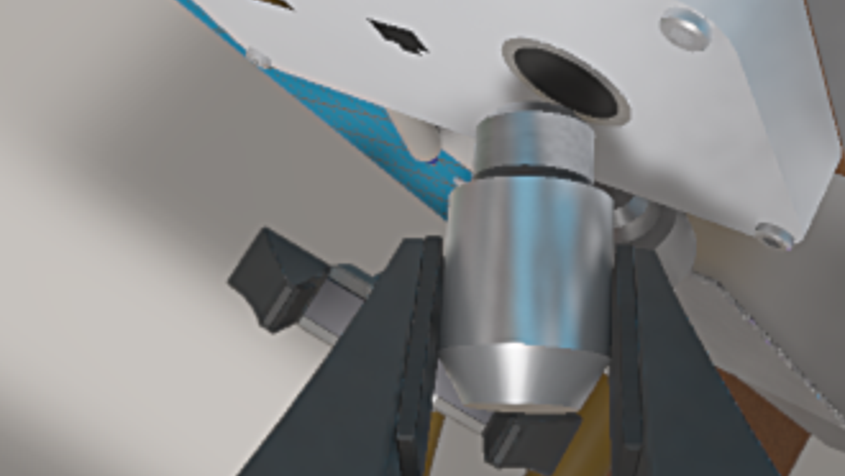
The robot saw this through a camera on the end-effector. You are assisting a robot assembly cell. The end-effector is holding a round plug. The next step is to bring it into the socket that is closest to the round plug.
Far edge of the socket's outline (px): [554, 101]
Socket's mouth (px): [565, 83]
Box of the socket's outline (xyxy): [513, 46, 618, 118]

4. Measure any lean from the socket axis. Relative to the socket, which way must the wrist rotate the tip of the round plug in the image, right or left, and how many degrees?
Right, 26 degrees

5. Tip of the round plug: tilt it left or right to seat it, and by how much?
Right by 26°
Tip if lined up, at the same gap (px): [544, 118]

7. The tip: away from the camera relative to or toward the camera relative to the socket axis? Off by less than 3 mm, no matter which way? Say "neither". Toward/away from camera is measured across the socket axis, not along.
neither
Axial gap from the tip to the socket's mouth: 7 mm
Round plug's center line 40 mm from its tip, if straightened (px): [400, 341]
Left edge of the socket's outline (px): [514, 52]
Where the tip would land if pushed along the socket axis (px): [556, 82]
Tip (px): [535, 117]
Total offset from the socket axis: 2 mm
